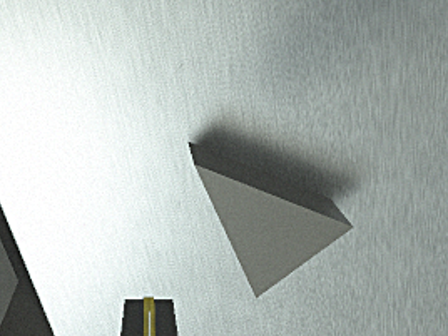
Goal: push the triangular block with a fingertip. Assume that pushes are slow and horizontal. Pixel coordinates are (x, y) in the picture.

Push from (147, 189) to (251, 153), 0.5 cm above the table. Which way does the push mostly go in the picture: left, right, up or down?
right

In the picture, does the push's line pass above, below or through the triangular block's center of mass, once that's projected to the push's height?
Above it

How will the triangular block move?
It slides, and turns clockwise by about 40° (seen from above).
